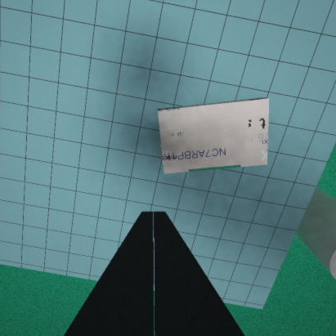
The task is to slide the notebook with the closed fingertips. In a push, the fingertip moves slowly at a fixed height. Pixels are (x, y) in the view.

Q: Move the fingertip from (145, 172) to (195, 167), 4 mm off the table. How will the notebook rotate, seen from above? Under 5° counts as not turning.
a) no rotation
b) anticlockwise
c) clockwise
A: b
